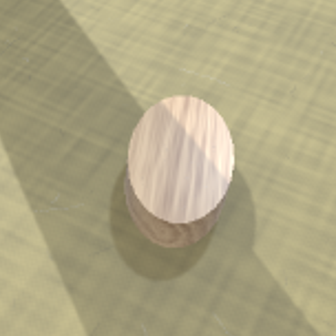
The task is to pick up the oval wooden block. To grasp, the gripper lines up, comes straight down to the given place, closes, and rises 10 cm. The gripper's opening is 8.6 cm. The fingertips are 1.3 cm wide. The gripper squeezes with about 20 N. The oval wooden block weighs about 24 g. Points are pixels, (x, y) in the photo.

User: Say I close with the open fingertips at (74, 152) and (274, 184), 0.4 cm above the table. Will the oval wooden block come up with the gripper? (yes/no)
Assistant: yes
